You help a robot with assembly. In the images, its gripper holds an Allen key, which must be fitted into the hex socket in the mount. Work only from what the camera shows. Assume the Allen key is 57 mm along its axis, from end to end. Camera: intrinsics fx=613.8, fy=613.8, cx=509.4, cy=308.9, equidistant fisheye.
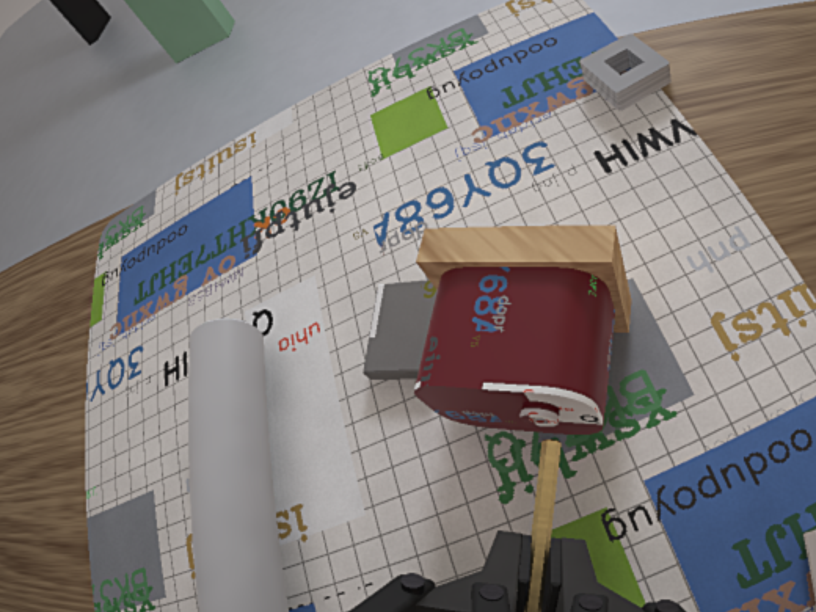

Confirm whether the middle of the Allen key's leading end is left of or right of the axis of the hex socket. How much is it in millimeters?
Right, 3.7 mm

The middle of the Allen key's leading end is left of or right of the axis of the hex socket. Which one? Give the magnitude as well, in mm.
Right, 3.7 mm

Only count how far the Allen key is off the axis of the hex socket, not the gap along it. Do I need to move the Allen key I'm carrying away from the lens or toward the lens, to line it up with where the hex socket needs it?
I need to move it toward the lens.

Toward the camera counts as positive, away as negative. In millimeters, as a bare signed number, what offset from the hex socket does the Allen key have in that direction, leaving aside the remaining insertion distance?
-2.8

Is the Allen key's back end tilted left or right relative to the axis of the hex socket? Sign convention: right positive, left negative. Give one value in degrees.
+2

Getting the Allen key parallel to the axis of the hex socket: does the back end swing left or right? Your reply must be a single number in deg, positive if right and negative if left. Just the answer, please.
-2

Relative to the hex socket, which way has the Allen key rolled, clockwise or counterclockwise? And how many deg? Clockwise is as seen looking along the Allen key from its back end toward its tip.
Unclear from this view: probably between 48° clockwise and 10° clockwise. A closer look or another angle would help.

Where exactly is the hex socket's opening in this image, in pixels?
(538,420)

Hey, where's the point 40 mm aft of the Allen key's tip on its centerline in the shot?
(532,608)

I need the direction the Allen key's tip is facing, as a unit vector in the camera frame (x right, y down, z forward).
[0.12, -0.91, 0.40]

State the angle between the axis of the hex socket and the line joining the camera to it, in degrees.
75°

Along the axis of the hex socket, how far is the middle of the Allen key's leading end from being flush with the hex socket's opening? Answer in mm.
3.8 mm

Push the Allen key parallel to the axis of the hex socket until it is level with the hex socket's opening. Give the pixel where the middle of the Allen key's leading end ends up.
(553,425)

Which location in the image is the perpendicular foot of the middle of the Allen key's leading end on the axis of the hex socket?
(536,436)

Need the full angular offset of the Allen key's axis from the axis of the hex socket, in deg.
3°
